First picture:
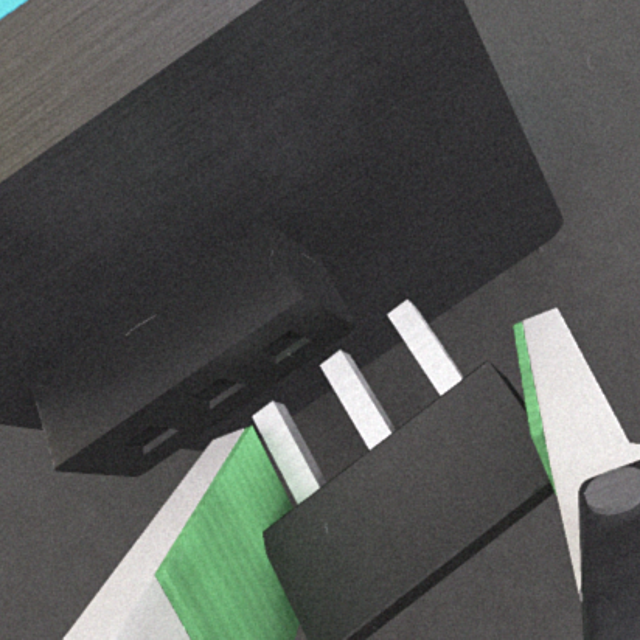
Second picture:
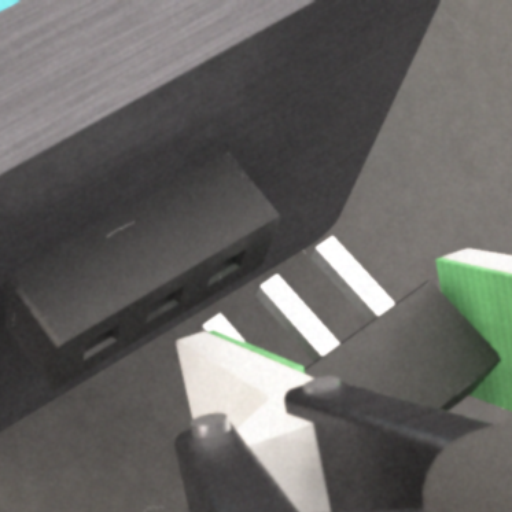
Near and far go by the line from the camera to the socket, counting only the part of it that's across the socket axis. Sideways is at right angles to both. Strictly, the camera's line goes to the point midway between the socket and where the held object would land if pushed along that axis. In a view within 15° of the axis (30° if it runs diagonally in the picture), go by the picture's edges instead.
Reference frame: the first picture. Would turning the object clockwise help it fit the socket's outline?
No.

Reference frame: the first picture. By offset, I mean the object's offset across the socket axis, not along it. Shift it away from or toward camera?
Away

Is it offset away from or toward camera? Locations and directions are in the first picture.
Toward

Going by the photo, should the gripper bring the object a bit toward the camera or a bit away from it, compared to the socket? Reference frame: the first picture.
A bit away from the camera, 3.1 mm.

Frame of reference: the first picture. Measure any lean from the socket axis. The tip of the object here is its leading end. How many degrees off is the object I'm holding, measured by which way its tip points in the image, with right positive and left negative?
-3.9°

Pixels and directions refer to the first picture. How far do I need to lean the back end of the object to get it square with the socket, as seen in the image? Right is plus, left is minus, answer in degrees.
-3.9°

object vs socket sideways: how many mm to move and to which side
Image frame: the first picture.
17.1 mm, left

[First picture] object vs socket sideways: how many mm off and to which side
17.1 mm, right

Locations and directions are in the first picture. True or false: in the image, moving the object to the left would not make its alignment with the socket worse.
True
